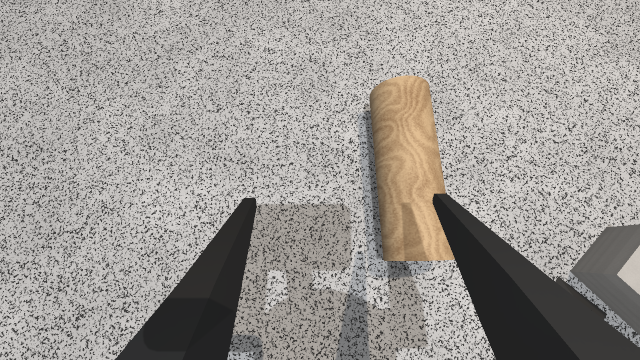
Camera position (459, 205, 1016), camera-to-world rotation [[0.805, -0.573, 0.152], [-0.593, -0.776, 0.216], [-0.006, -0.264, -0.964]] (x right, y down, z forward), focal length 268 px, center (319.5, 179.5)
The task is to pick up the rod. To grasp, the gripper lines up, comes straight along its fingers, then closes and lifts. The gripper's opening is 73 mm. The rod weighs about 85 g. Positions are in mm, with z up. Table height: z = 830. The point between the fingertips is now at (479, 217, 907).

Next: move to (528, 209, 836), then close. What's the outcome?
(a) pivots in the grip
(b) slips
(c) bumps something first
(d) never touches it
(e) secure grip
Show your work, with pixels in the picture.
Open fingertips: (346, 188) and (452, 185)
Their height above the table: 6 mm
Way in: clear.
The fingers overlap it by 55 mm from their tips.
Width at the pads: 40 mm
Once gripped, the pads press on it head-on.
Weight: about 85 g
Center of mass: (407, 169)
The pads can hold that.
Answer: e

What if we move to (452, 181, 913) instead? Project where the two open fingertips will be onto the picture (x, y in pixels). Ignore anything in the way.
(241, 326) and (453, 322)

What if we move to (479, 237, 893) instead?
(240, 173) and (393, 169)

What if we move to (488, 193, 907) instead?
(307, 234) and (490, 230)

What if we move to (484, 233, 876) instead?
(261, 184) and (396, 181)

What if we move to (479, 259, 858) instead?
(238, 162) and (355, 159)

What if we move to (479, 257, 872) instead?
(232, 157) and (360, 154)
